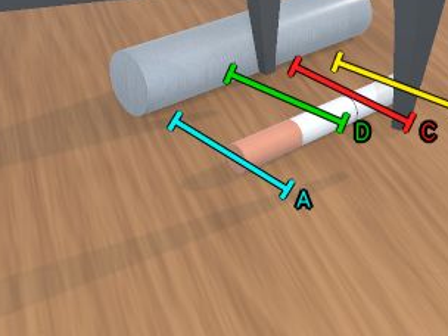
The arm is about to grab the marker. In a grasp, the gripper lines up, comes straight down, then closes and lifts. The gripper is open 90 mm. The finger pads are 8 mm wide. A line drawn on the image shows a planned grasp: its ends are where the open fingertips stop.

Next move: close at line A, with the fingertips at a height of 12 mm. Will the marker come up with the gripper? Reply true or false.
false
